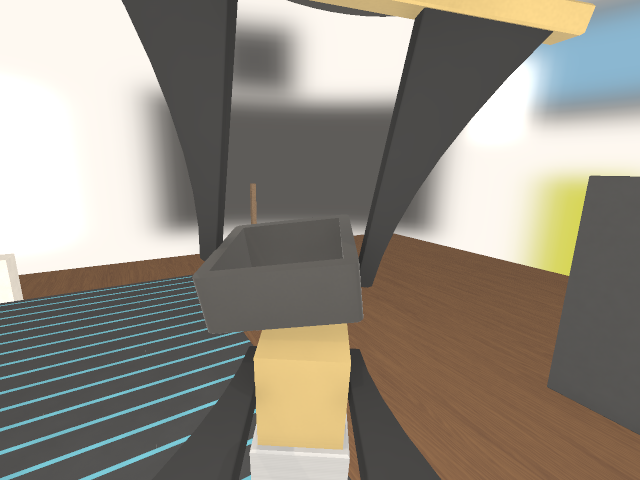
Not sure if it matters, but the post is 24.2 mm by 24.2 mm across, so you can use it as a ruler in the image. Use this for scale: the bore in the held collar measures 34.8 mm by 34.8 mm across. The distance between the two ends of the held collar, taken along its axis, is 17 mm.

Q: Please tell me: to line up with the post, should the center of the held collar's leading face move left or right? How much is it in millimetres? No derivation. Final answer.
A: 4.2 mm right
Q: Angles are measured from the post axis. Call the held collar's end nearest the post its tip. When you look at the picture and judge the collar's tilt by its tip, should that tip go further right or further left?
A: The tip should go further left.
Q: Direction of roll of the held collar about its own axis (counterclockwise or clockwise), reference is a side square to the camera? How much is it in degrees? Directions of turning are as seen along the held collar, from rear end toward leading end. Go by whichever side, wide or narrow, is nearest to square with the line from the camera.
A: 11° clockwise
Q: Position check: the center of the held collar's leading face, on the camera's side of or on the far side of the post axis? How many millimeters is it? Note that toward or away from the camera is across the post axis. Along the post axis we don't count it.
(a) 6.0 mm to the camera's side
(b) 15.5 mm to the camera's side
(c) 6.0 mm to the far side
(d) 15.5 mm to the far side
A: d
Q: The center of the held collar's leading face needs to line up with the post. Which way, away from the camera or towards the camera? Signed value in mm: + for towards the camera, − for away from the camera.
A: 15.5
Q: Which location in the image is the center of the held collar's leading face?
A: (292, 288)
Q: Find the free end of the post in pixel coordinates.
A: (305, 329)
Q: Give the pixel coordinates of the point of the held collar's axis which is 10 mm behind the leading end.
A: (287, 260)
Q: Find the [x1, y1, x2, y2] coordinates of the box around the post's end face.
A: [253, 303, 351, 363]
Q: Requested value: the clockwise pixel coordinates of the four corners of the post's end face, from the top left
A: (270, 303), (345, 307), (351, 363), (253, 358)
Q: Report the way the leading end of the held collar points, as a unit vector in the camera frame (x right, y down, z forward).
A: [0.12, 0.93, 0.34]
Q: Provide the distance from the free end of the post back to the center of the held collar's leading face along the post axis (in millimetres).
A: 4.3
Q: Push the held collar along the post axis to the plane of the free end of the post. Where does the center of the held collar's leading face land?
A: (292, 299)
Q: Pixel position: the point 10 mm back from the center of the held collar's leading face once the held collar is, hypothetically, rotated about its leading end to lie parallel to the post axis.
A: (292, 260)
